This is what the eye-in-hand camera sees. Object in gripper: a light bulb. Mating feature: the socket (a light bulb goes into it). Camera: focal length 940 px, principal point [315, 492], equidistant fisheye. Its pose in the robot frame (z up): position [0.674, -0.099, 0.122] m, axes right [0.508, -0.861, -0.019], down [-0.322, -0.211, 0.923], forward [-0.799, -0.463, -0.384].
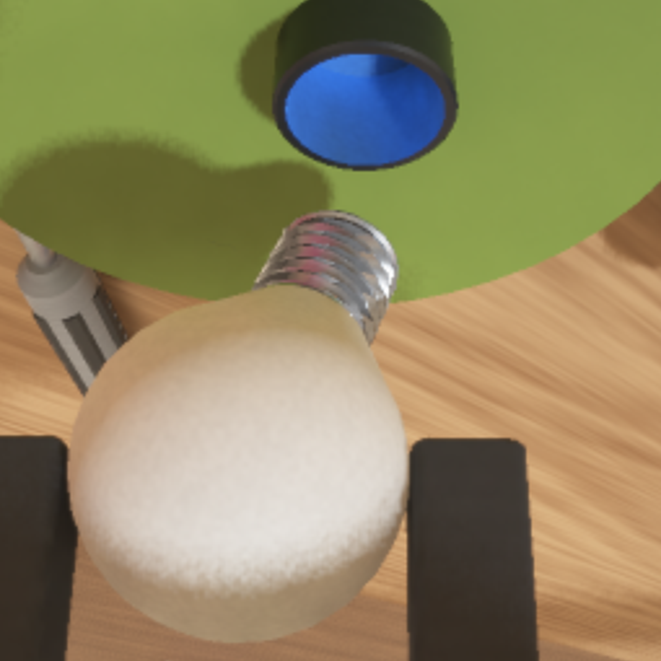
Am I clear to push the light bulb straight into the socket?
Not yet. Tilt the light bulb's rear end 16° right and 15° to the far side, pivoting on its leading end. Shift the light bulb 2.6 mm right and 18.7 mm to the near side. Then guide it straight in.
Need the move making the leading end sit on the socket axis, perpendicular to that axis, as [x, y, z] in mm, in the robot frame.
[17.2, 7.9, 0.0]
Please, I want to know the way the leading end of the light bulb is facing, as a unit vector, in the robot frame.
[-0.06, -0.37, -0.93]
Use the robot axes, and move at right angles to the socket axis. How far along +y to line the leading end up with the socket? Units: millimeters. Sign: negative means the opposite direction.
7.9
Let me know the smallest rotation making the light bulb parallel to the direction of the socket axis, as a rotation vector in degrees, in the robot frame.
[22, -4, 0]
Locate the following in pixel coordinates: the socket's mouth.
[365, 112]
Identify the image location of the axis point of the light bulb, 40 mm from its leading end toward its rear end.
[205, 543]
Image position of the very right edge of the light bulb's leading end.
[399, 268]
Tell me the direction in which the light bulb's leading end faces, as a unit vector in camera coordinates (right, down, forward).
[0.30, -0.76, 0.58]
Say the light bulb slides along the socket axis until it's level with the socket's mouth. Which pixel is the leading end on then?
[340, 230]
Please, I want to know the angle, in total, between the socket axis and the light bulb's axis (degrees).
22°
